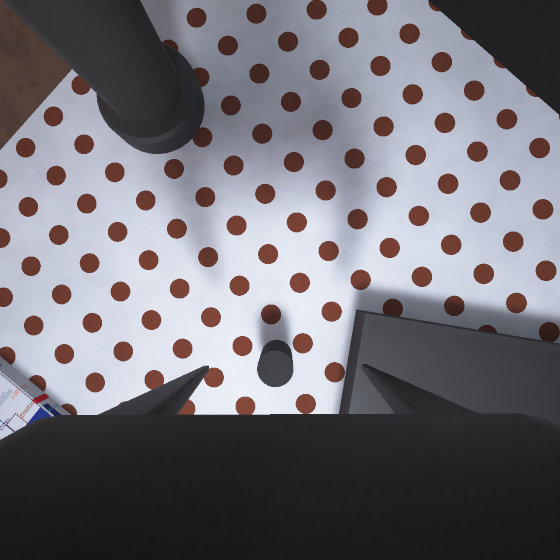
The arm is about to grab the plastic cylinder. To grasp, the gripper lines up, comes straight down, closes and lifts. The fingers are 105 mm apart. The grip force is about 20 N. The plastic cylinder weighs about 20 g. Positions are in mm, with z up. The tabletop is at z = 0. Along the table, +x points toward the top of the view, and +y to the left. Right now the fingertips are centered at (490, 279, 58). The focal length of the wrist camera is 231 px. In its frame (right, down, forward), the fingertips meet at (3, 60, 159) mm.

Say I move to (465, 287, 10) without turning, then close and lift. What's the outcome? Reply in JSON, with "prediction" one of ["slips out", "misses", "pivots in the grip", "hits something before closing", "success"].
{"prediction": "slips out"}

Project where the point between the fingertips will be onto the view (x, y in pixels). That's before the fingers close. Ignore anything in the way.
(276, 375)

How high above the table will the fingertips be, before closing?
10 mm
